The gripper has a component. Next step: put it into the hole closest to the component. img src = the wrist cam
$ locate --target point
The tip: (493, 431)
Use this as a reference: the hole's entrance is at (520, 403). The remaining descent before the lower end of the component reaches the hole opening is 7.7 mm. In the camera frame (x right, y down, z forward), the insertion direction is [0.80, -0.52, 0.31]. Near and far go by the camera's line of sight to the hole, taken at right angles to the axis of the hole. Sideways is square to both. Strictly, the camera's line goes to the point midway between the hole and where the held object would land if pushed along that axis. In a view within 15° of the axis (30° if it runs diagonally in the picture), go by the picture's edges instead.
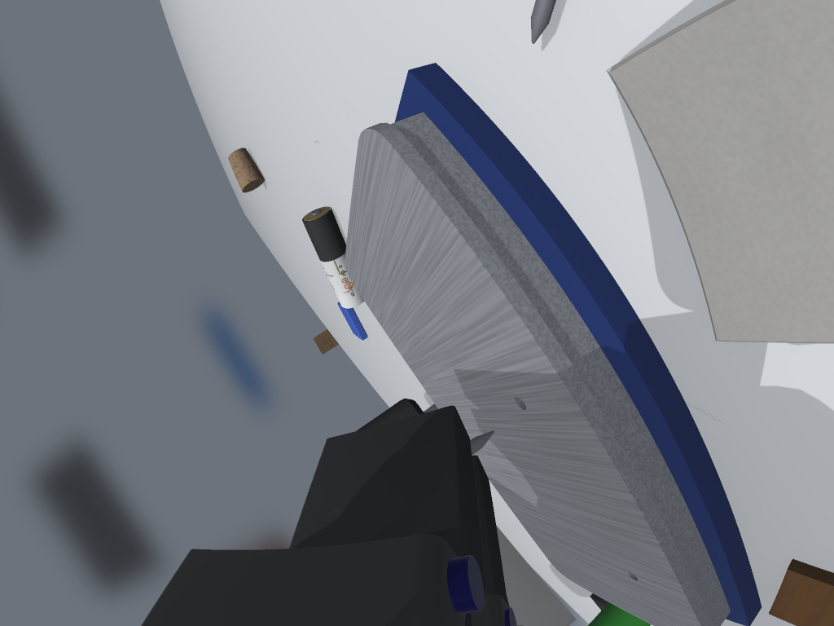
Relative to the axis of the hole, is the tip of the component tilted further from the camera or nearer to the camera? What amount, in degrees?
3 degrees further
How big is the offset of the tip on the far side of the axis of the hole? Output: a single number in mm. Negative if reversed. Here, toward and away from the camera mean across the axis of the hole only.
0
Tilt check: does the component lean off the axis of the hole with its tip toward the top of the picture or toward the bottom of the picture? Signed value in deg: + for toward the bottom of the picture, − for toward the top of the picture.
3
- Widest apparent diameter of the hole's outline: 16 px
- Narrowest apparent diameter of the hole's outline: 6 px
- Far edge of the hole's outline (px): (518, 405)
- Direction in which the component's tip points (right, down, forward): [0.83, -0.45, 0.34]
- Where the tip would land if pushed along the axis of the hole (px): (523, 405)
